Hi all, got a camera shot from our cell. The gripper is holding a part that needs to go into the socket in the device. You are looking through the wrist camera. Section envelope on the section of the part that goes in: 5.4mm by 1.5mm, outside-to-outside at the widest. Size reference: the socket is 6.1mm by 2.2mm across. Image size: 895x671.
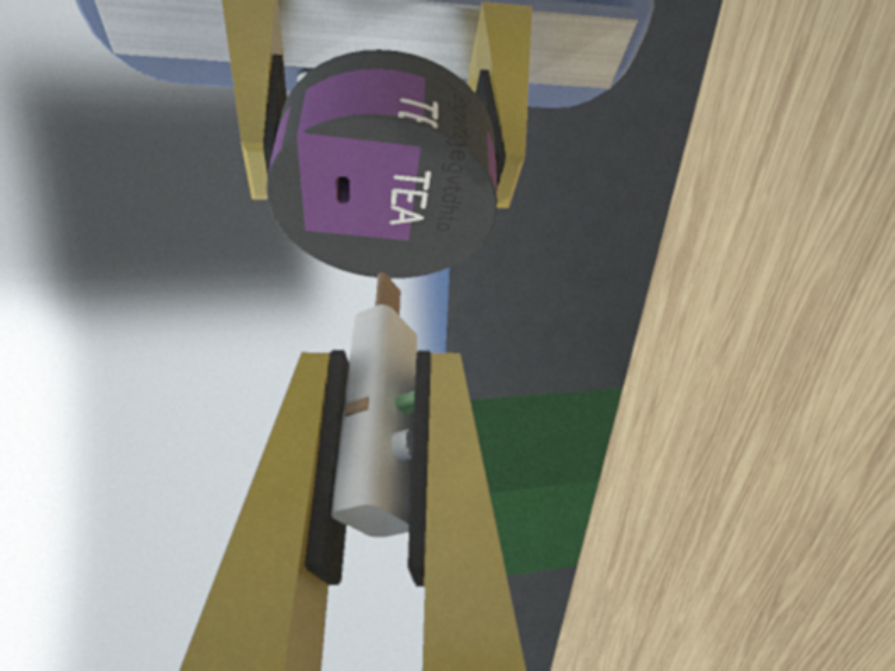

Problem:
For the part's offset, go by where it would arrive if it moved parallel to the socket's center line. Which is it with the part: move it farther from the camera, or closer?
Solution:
Move it closer to the camera, 0.7 mm.
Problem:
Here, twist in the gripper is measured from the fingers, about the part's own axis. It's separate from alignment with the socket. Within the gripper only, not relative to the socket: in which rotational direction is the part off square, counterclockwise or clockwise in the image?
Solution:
Counterclockwise
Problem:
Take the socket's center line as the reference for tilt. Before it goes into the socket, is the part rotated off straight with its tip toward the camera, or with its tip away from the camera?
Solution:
It's rotated with its tip away from the camera.
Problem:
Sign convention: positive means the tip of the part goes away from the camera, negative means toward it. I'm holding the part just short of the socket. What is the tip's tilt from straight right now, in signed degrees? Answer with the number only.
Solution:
6
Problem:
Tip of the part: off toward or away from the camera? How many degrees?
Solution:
Away, 6°
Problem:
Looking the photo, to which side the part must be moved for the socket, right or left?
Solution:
Left
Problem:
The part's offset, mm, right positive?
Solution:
8.6 mm
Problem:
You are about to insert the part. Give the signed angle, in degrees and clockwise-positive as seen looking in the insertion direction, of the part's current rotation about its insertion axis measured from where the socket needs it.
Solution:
-37°
